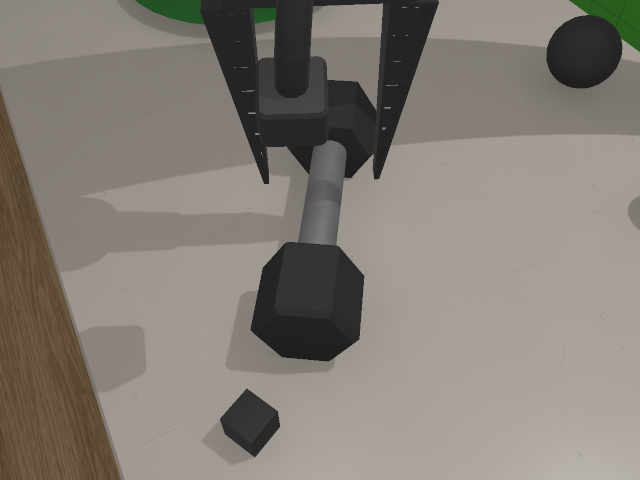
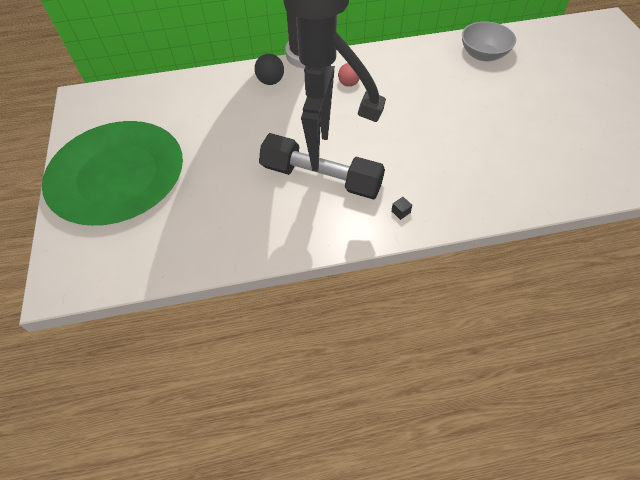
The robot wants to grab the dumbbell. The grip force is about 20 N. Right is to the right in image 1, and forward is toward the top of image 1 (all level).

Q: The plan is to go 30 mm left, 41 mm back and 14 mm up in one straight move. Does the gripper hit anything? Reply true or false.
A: false
